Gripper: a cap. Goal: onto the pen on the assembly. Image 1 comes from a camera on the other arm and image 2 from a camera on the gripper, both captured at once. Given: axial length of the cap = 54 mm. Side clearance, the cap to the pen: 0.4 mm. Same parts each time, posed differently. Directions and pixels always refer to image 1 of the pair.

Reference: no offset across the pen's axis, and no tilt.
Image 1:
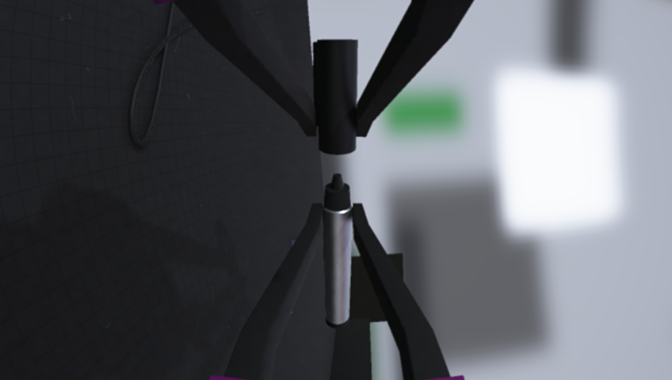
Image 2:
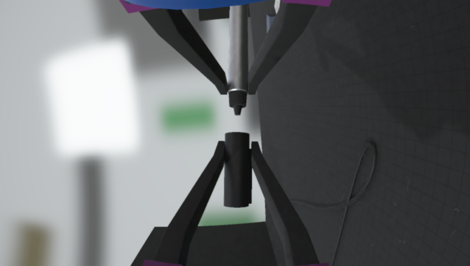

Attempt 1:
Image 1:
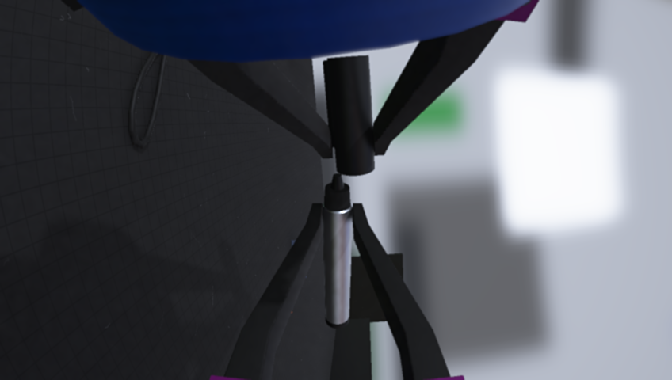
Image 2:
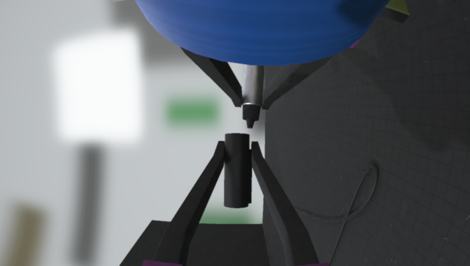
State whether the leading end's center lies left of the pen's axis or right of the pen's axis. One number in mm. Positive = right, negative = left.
+9.1
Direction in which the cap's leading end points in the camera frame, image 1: [0.08, 0.91, 0.42]
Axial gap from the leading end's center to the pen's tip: 7.2 mm

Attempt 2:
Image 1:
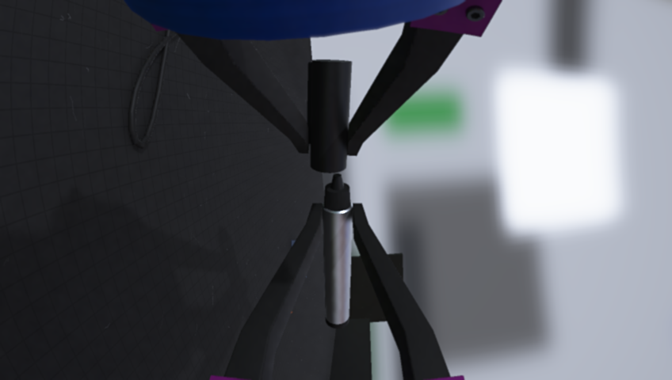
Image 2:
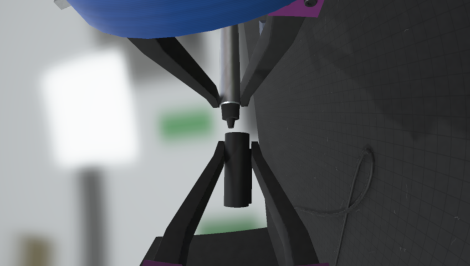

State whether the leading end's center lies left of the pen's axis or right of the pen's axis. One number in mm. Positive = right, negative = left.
-4.6
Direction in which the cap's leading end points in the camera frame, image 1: [-0.04, 0.89, 0.44]
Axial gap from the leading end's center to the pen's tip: 4.5 mm

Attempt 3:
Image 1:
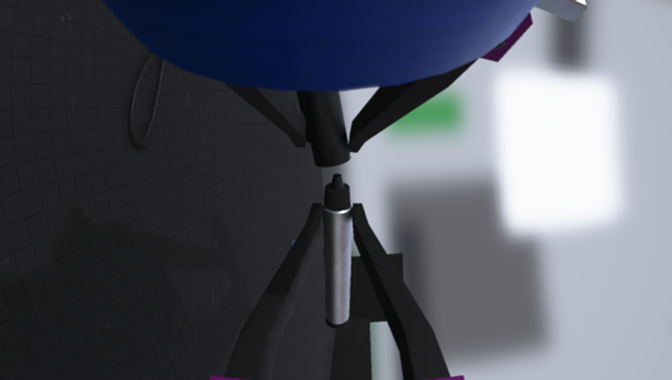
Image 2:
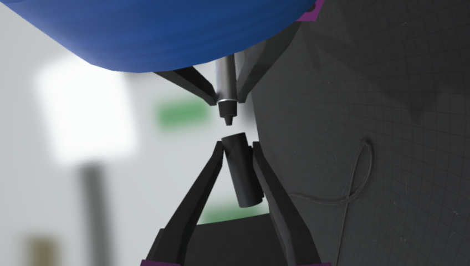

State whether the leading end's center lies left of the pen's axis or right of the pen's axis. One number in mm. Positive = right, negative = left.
-2.3
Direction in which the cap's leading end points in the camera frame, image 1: [0.17, 0.91, 0.39]
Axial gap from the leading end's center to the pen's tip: 7.5 mm

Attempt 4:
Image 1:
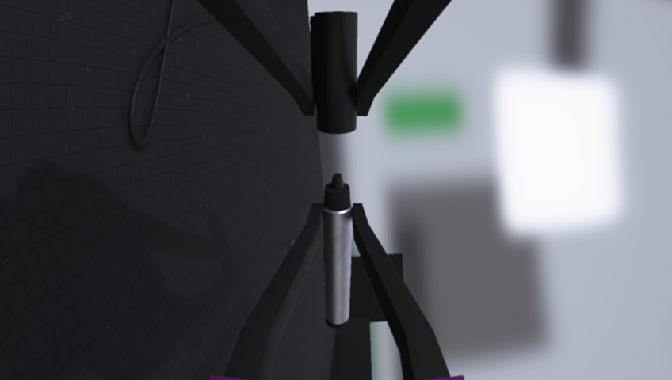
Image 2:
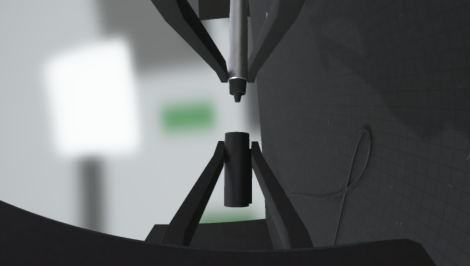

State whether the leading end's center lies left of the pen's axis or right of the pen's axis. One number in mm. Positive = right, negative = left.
-0.3
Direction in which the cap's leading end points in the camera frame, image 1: [0.01, 0.88, 0.47]
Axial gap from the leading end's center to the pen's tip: 26.9 mm
